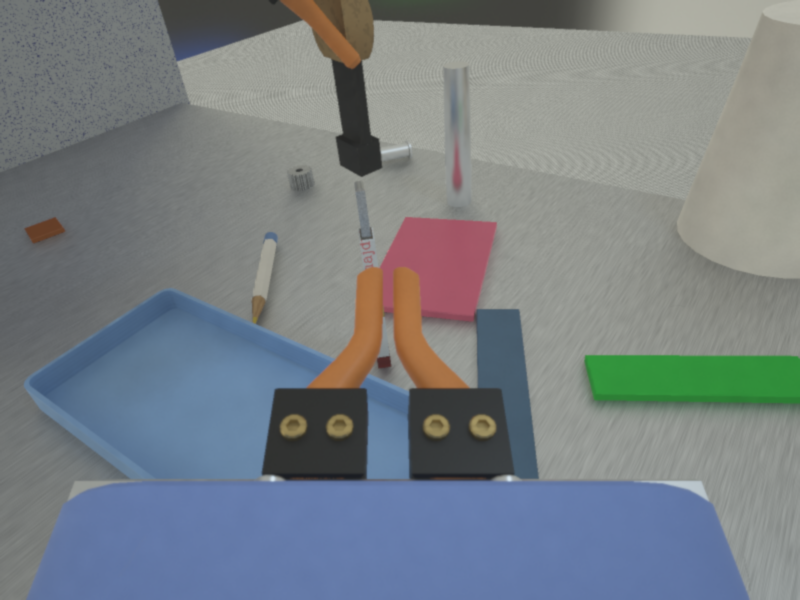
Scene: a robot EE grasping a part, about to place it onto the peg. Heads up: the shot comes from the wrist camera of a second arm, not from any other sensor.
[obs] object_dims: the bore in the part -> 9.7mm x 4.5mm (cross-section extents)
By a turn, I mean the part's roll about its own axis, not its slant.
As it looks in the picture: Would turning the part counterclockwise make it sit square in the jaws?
no
